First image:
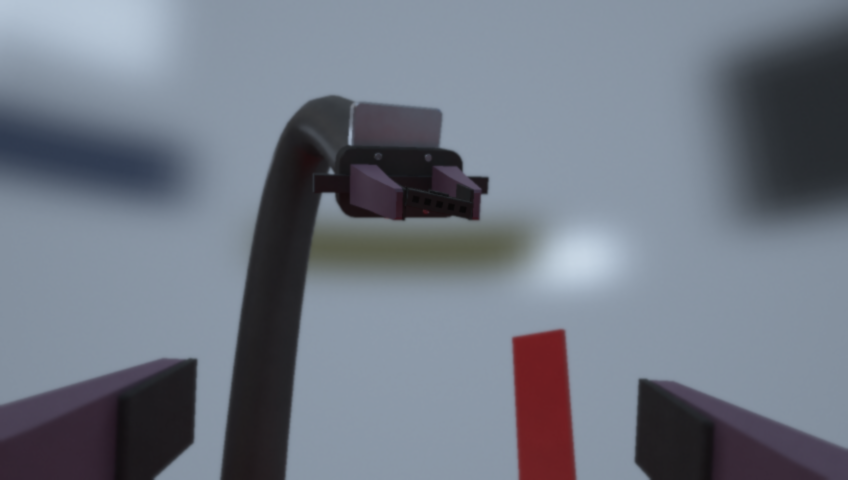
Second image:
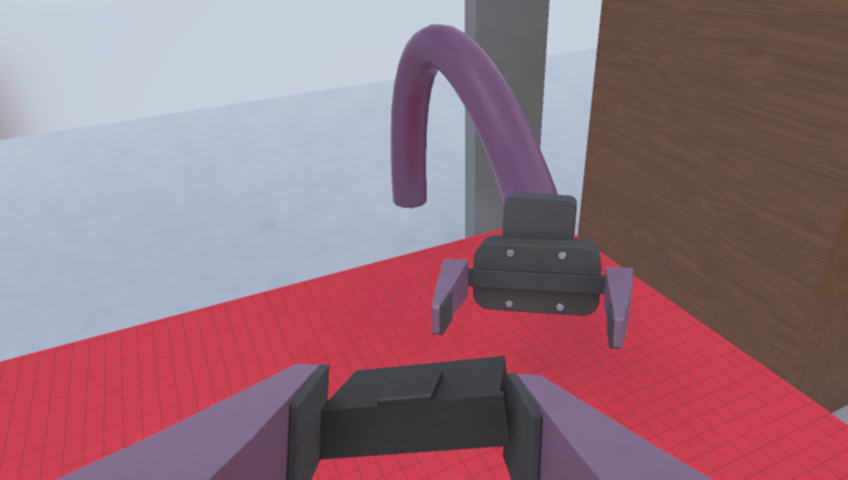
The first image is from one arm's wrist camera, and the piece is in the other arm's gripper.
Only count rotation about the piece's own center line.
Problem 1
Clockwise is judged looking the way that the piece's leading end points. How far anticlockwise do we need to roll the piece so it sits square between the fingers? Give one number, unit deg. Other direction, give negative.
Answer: -11
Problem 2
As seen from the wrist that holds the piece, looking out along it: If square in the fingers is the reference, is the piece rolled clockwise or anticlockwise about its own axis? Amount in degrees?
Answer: Anticlockwise, 11°
